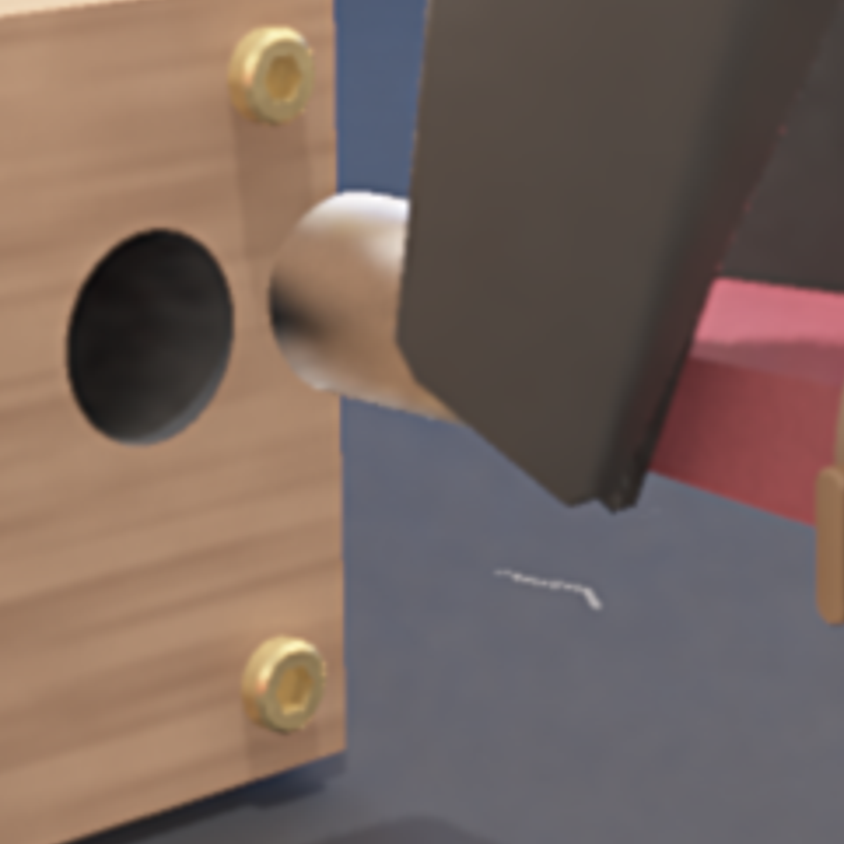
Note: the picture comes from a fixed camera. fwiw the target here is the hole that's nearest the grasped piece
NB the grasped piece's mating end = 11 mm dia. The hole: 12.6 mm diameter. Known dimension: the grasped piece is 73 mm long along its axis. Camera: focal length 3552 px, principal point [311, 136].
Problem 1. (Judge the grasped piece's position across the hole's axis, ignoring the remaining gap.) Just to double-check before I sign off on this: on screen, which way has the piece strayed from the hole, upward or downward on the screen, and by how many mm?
Upward, 4.9 mm
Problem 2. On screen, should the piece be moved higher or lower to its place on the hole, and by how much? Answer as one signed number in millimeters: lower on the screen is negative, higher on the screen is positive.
-4.9 mm
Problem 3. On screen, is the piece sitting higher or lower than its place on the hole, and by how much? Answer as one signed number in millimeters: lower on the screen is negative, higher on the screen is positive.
+4.9 mm
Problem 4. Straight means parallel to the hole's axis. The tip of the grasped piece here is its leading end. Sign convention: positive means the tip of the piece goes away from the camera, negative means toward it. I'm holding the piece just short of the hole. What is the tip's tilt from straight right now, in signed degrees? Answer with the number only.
5
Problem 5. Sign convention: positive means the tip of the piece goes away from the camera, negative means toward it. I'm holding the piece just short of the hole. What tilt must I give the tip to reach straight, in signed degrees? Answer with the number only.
-5
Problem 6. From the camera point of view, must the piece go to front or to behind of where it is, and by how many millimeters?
To front, 2.8 mm
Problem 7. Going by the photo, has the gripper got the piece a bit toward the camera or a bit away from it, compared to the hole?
A bit away from the camera, 2.8 mm.
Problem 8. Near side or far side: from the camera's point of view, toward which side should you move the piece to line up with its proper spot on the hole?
Near side
